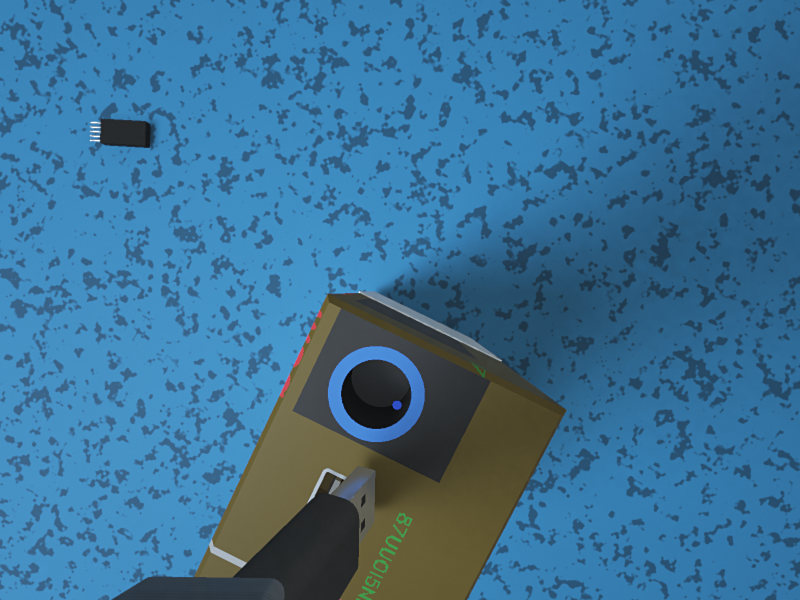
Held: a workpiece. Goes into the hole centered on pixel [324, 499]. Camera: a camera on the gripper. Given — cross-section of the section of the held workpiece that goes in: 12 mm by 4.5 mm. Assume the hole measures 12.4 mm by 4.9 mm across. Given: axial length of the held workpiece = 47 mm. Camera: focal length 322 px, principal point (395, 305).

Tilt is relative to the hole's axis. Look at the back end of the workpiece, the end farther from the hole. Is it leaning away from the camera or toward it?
Away
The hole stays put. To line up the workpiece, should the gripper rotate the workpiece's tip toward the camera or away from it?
Rotate the tip 6.7° away from the camera.
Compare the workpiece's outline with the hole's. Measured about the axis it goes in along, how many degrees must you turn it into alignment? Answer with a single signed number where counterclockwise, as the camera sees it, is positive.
-24.2 degrees
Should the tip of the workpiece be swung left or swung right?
It should be swung left.
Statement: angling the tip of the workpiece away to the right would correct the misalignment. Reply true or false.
false
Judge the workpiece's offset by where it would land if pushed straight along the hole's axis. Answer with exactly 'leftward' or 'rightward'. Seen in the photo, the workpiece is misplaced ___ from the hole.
rightward
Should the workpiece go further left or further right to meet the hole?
left
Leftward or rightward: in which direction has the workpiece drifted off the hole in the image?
Rightward
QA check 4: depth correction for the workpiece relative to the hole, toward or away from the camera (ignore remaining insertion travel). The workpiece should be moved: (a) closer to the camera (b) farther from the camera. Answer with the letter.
b
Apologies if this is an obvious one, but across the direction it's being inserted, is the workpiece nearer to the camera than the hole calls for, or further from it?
nearer
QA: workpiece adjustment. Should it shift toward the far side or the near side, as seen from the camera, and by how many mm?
Far side, 6 mm
